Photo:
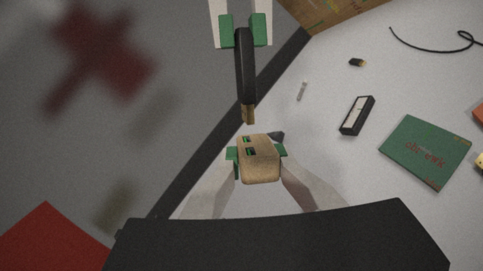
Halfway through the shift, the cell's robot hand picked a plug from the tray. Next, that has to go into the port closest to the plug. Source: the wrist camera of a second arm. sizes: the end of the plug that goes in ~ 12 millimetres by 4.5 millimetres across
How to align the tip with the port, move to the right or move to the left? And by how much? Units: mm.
0 mm
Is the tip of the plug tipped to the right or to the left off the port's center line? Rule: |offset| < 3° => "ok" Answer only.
ok
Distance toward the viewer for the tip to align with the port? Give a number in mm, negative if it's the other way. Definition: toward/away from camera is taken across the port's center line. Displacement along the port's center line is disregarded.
4
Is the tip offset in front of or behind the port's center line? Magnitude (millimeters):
behind, 4 mm
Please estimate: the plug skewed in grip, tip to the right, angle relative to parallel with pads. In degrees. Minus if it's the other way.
0.5
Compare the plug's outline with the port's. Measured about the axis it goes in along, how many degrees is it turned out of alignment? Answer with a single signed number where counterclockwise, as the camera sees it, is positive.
+8.3 degrees
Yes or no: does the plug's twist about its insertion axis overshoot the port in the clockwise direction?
No
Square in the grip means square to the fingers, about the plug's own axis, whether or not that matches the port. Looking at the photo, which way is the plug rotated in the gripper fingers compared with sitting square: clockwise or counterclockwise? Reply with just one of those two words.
counterclockwise
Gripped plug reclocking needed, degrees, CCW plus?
-8.3°
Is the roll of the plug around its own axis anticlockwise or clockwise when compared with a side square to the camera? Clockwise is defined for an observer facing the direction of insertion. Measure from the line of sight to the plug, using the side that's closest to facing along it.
anticlockwise
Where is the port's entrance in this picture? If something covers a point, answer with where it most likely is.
(250, 151)
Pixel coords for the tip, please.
(248, 121)
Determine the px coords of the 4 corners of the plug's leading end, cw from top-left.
(242, 119), (249, 118), (255, 124), (247, 125)
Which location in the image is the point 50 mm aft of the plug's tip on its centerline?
(242, 33)
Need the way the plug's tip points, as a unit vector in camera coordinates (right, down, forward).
[0.07, 0.92, 0.39]
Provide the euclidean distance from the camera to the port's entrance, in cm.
13.1 cm
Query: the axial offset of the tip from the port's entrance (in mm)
17 mm
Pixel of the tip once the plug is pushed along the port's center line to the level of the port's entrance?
(249, 148)
